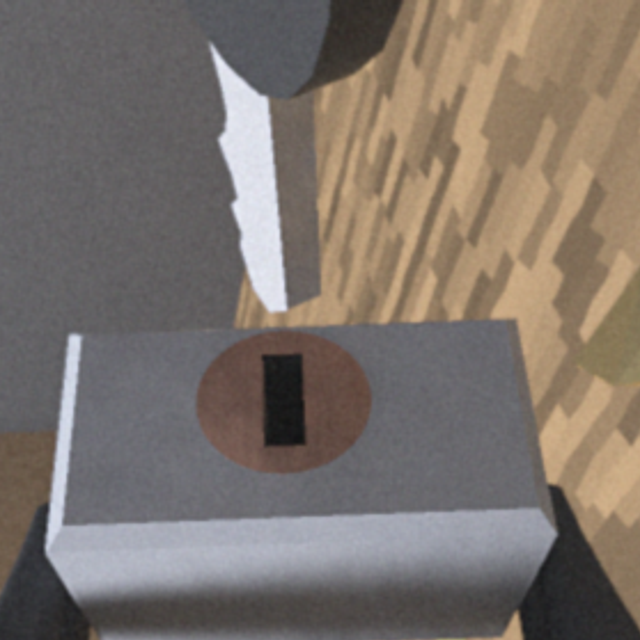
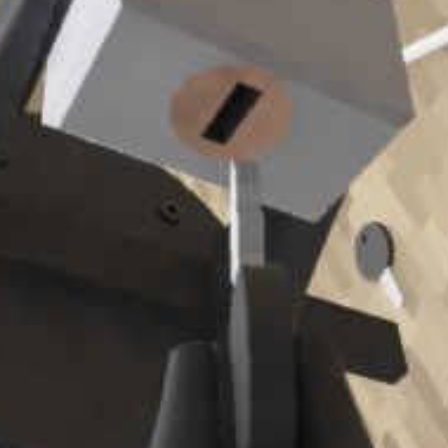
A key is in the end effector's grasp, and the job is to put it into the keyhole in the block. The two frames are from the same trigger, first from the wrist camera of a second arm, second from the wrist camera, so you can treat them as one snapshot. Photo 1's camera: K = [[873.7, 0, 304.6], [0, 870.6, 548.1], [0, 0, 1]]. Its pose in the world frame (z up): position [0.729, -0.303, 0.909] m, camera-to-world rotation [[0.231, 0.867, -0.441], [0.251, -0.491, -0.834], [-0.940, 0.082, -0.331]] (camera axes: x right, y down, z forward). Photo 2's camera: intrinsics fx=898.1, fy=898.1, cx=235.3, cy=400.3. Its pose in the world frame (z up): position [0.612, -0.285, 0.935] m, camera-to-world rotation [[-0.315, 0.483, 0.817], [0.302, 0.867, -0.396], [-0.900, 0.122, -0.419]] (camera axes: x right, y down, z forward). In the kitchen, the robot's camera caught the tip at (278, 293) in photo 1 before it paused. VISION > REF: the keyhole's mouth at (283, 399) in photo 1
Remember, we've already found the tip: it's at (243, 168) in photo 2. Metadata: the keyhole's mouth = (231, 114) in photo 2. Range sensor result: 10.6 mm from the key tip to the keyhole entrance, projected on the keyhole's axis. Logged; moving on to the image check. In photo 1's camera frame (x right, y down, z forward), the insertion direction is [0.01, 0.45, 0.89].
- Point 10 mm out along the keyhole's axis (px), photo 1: (278, 318)
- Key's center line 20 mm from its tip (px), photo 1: (251, 28)
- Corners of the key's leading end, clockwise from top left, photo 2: (232, 159), (257, 160), (255, 177), (231, 177)
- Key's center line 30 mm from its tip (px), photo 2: (255, 390)
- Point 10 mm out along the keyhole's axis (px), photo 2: (235, 176)
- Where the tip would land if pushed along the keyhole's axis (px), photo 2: (239, 103)
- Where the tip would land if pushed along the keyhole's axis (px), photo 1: (283, 380)
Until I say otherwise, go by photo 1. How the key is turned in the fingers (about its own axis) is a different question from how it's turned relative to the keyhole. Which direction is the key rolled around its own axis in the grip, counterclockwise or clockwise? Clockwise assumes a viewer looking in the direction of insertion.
Clockwise
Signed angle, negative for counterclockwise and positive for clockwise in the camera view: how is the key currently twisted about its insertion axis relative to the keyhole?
-25.9°
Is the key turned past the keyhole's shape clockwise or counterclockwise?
counterclockwise
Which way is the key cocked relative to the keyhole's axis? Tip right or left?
Right
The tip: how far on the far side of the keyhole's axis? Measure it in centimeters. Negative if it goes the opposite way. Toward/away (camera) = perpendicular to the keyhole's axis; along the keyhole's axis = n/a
0.20
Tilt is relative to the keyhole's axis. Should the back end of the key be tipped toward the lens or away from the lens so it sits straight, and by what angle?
Toward the lens, 1.6°
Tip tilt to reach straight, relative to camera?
1.6° away from the camera.
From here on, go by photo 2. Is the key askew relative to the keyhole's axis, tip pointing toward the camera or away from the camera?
Away
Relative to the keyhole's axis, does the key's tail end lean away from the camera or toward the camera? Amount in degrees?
Toward, 2.2°
